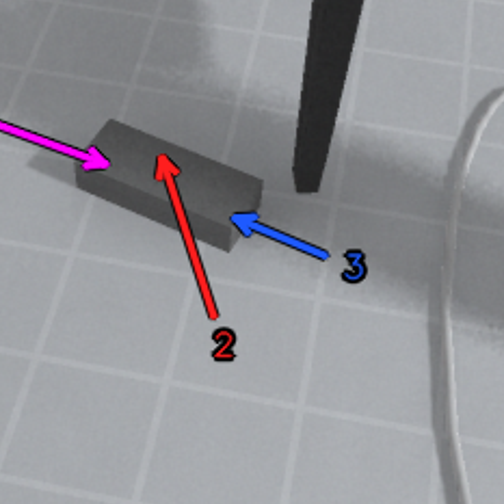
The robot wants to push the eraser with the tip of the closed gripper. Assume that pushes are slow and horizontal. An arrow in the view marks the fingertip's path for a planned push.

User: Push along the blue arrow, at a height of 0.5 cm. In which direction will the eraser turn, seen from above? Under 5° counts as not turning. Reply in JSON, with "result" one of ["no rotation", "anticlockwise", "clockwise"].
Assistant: {"result": "no rotation"}
